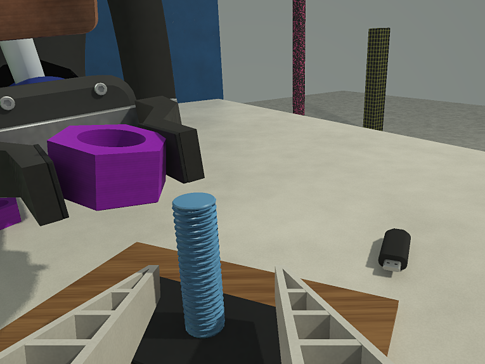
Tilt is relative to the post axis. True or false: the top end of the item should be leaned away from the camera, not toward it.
True
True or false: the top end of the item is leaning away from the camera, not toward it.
False
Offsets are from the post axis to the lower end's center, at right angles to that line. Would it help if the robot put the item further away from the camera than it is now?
Yes
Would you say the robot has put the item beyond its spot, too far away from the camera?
No
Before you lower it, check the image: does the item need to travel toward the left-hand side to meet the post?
No
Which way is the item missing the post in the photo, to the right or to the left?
It's missing it to the left.
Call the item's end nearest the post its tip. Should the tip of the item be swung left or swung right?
It should be swung right.
